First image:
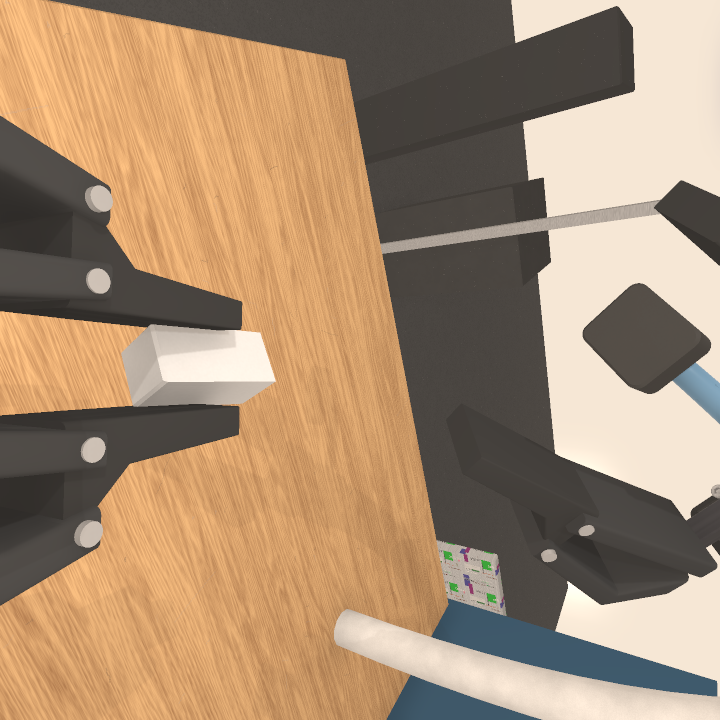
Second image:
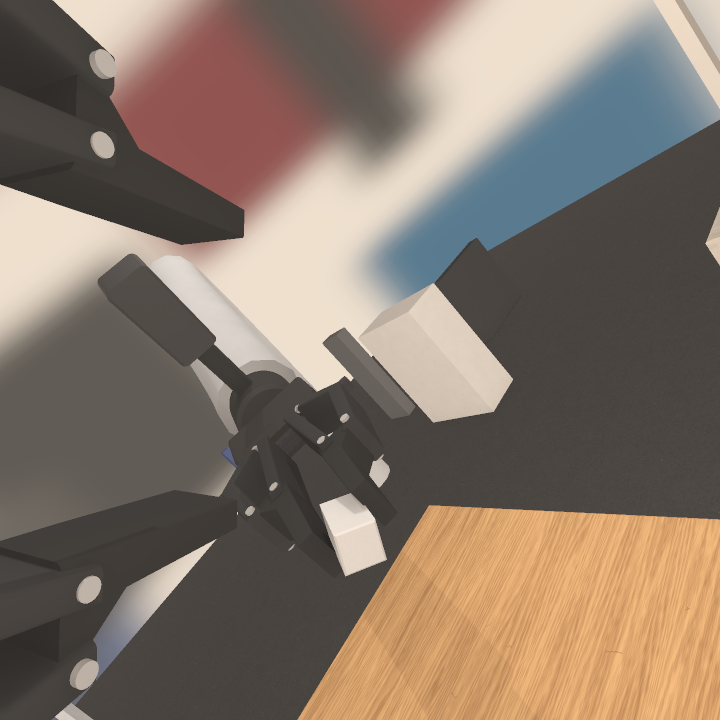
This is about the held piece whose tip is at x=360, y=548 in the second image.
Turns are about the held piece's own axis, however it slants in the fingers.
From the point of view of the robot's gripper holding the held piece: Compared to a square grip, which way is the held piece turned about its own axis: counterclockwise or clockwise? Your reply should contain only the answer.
Counterclockwise
